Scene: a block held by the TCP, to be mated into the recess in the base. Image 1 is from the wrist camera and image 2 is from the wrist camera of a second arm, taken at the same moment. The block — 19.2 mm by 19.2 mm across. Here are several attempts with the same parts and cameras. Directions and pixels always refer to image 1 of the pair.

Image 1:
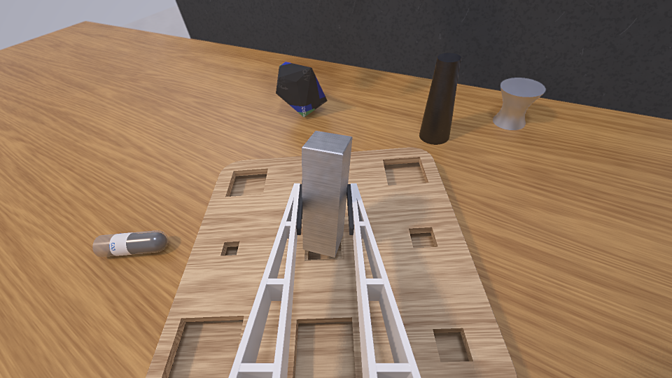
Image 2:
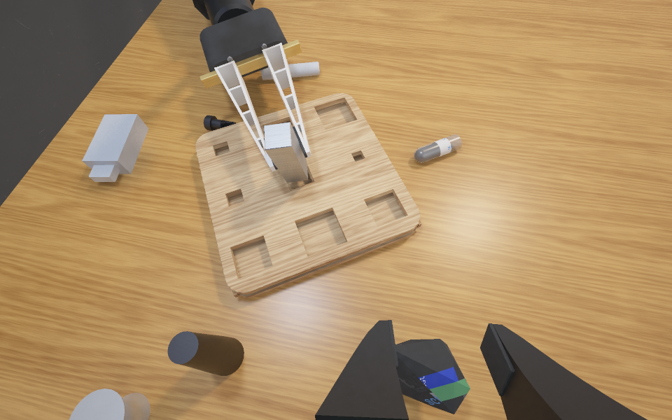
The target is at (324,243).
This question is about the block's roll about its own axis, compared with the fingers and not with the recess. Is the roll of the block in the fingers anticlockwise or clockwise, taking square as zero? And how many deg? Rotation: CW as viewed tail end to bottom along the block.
clockwise, 17°
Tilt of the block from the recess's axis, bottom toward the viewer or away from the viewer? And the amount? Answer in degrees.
toward, 9°
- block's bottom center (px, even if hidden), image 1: (323,242)
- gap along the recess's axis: 4.0 mm

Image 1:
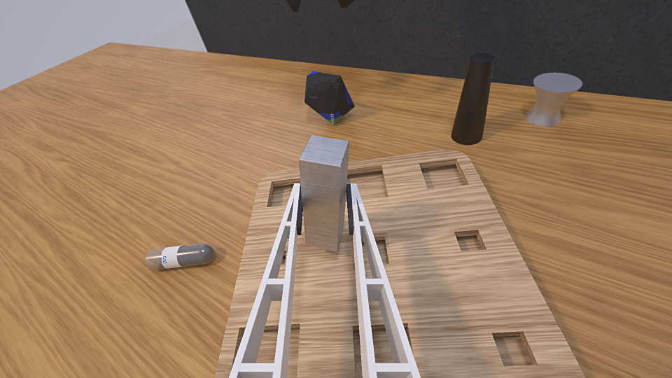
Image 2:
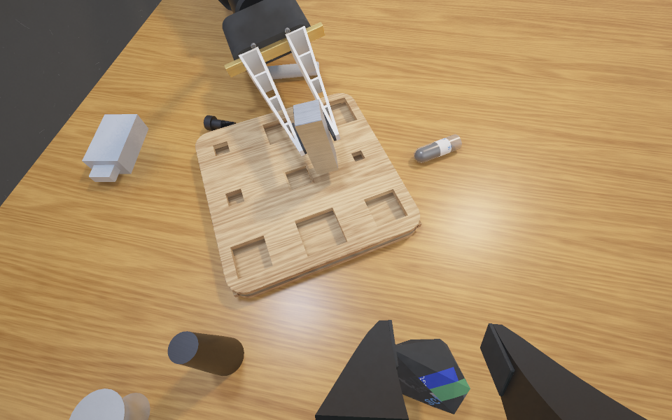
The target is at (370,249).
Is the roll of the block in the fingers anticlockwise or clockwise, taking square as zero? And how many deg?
clockwise, 14°
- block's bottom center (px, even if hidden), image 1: (325,236)
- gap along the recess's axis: 11.7 mm

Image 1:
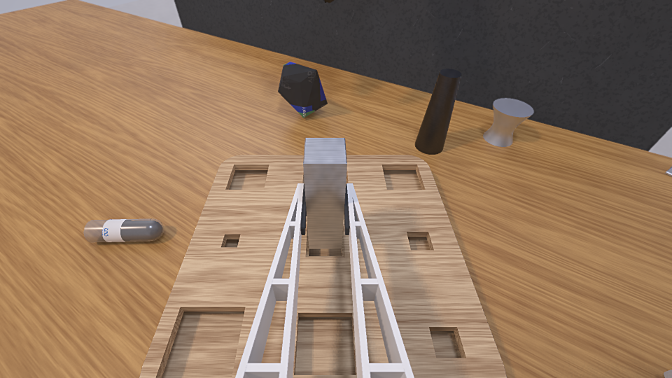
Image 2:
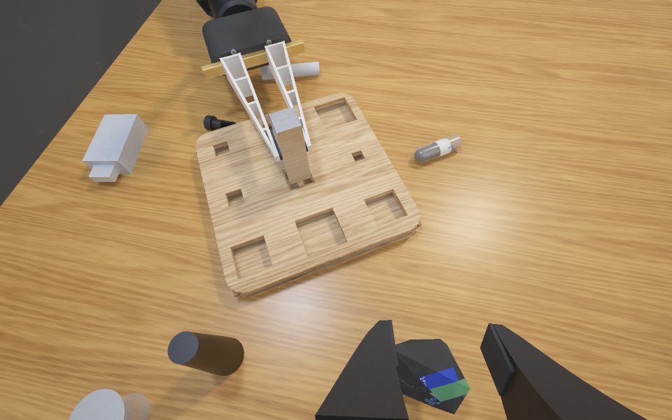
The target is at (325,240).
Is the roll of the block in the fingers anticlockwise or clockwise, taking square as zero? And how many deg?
0°
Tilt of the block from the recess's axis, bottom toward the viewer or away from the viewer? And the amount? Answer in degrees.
0°
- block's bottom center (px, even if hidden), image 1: (325,236)
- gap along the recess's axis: 4.9 mm
